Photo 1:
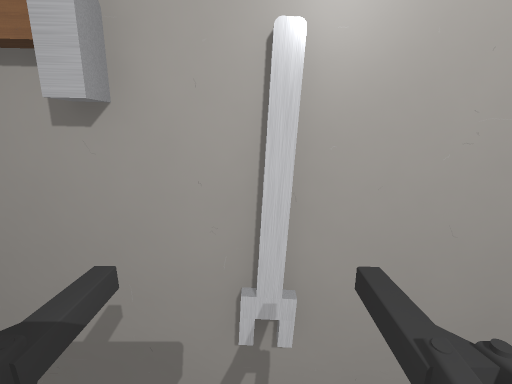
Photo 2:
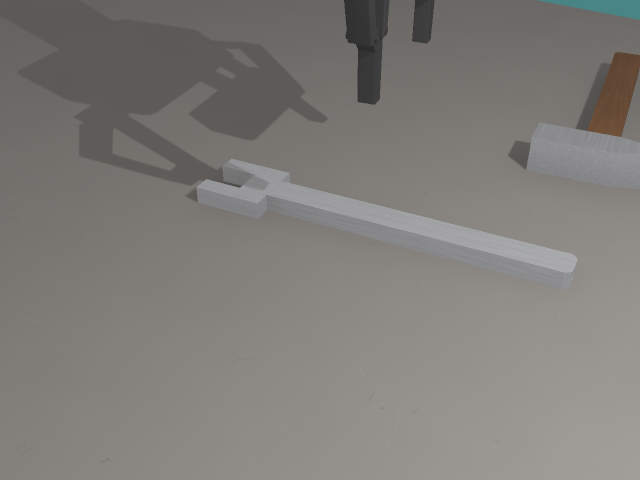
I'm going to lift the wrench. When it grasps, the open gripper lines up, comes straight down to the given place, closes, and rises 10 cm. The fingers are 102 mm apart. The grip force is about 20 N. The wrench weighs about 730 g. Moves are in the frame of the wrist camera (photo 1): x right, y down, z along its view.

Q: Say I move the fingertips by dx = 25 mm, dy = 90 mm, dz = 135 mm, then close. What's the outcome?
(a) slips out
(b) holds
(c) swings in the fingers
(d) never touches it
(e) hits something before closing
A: c

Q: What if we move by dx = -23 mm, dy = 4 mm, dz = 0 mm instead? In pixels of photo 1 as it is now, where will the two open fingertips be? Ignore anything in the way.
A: (63, 286) and (300, 287)
